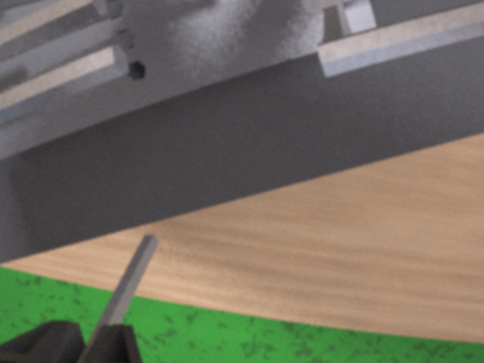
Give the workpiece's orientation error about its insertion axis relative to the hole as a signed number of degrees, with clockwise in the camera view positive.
16°
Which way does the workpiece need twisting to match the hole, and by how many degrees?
Counterclockwise, 16°
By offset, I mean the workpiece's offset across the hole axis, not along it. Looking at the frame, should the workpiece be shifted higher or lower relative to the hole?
Higher
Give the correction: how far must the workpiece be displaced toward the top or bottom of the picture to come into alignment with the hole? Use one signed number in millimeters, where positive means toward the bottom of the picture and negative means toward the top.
-36.6 mm
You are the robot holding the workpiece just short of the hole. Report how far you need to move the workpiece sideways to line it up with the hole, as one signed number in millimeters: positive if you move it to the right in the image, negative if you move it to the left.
-5.3 mm
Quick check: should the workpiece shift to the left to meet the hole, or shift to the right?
It should shift to the left.
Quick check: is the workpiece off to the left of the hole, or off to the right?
It's off to the right.
